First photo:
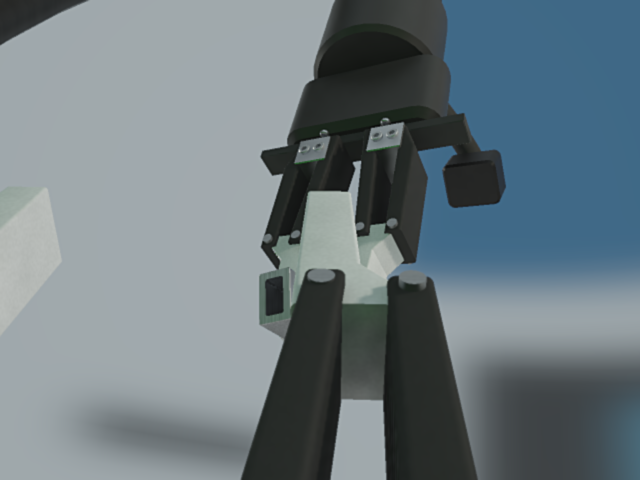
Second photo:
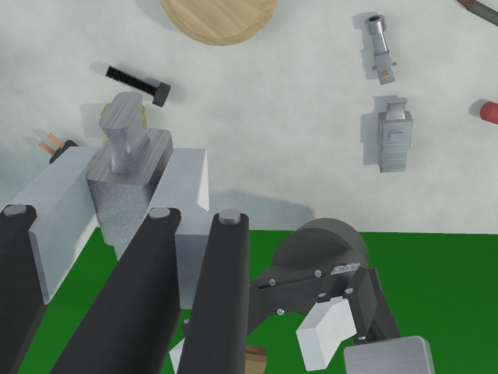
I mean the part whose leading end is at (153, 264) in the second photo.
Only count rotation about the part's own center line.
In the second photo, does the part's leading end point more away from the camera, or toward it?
Away
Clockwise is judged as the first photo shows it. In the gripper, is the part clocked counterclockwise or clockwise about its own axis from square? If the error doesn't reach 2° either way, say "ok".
Counterclockwise
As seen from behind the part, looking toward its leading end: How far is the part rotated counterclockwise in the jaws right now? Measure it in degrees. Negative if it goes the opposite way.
-8
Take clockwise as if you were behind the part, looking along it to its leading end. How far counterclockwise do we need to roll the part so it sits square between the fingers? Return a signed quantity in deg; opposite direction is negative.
+8
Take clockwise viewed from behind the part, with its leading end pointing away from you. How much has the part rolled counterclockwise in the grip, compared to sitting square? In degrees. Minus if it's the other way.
-8
